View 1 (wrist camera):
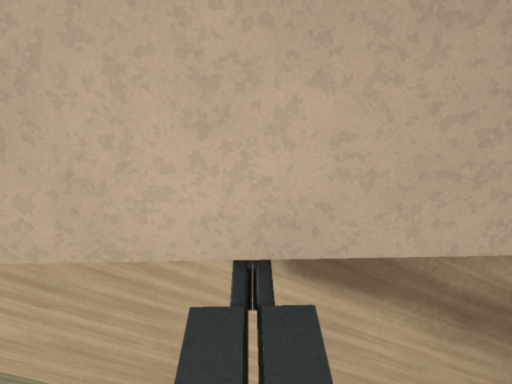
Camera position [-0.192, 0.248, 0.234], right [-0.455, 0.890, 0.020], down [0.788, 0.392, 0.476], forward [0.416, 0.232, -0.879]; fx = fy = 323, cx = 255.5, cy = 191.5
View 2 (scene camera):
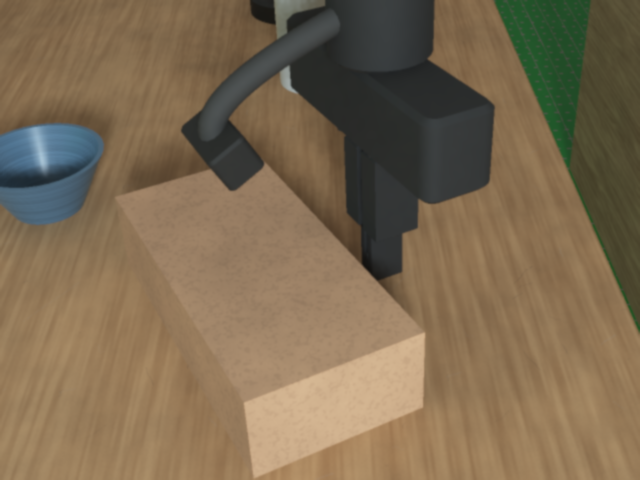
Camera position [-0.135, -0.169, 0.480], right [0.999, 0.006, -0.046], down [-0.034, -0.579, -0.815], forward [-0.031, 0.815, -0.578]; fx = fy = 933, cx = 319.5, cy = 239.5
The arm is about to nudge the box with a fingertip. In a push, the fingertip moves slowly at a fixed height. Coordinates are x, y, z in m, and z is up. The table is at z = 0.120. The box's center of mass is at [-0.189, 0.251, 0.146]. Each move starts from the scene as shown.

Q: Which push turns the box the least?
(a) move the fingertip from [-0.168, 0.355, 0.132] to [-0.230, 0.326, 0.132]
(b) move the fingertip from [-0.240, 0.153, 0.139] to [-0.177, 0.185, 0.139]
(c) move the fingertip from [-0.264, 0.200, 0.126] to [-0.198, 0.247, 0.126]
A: (c)

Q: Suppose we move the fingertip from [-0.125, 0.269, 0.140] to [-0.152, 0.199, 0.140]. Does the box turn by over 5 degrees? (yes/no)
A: yes

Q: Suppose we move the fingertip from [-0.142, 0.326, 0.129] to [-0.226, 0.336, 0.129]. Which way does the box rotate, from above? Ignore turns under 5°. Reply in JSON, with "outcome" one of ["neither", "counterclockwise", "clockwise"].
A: {"outcome": "counterclockwise"}

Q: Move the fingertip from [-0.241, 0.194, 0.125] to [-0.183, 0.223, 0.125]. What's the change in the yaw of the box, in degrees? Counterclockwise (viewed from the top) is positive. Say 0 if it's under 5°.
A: 13

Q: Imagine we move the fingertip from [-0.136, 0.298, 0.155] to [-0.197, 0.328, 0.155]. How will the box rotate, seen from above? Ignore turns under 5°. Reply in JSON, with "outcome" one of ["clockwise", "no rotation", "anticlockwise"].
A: {"outcome": "anticlockwise"}

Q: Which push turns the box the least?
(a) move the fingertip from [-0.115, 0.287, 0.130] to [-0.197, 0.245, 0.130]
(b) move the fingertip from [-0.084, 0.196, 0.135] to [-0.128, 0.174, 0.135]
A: (a)

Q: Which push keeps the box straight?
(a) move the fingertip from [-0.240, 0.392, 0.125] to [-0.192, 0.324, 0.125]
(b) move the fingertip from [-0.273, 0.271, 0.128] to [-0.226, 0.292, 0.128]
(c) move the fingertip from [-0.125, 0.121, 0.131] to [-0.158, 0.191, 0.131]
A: (c)
